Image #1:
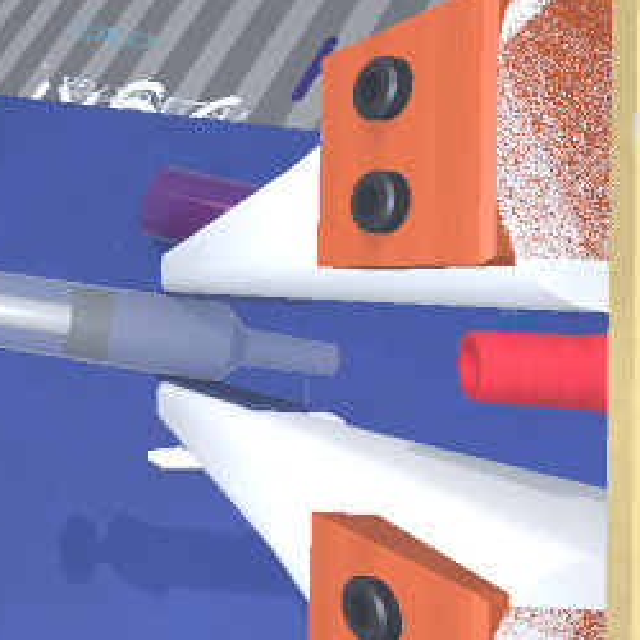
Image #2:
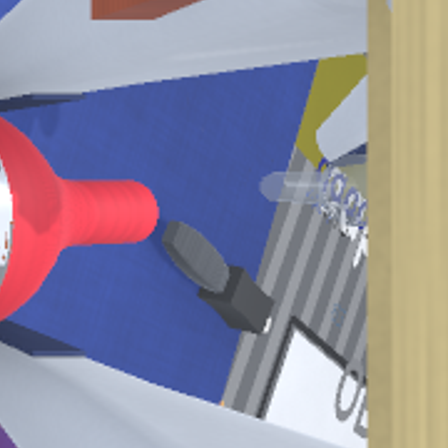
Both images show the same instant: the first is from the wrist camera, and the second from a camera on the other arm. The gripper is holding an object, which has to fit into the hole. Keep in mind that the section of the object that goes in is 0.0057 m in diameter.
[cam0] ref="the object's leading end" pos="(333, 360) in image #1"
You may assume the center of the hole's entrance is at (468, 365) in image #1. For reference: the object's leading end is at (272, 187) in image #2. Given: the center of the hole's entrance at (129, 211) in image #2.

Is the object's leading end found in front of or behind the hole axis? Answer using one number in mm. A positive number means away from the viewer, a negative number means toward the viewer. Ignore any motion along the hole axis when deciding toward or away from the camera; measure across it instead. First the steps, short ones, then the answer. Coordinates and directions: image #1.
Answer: Image #1: tip at (333, 360), hole at (468, 365)
Image #2: tip at (272, 187), hole at (129, 211)
Let g be the gap along the axis, d the offset away from image #1's camera, and s the offset downward in image #1
s ≈ 0.3 mm
In image #1 it looks 16.1 mm out along the axis: 0.96 g + 0.28 d = 16.1
In image #2 it looks 20.6 mm out along the axis: 0.62 g - 0.75 d - 0.23 s = 20.6
Solving: g = 20.0 mm, d = -11.0 mm
=> -11.0
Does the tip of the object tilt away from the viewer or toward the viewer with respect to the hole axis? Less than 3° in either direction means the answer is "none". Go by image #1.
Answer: Away
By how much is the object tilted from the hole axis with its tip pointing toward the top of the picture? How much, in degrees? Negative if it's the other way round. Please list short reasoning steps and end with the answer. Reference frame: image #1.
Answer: Tip at (333, 360)
30 mm back along its center line: (126, 328)
If it were straight, that would be at (123, 348)
The difference has a component of 19.2 px toward the top of the picture
At about 6.09 px/mm, that's 19.2 / 6.09 = 3.2 mm
Its back end leans asin(3.2 / 30) = 6° that way, so its tip points toward the bottom of the picture
=> -6
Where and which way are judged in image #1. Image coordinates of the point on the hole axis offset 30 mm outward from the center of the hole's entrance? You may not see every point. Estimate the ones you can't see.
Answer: (251, 353)
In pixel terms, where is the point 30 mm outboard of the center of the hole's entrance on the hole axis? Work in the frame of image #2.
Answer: (249, 208)
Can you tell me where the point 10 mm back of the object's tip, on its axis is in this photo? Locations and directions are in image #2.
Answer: (324, 188)
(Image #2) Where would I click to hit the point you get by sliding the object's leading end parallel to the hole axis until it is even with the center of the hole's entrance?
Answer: (187, 187)
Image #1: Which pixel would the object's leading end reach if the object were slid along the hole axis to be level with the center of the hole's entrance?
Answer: (497, 369)
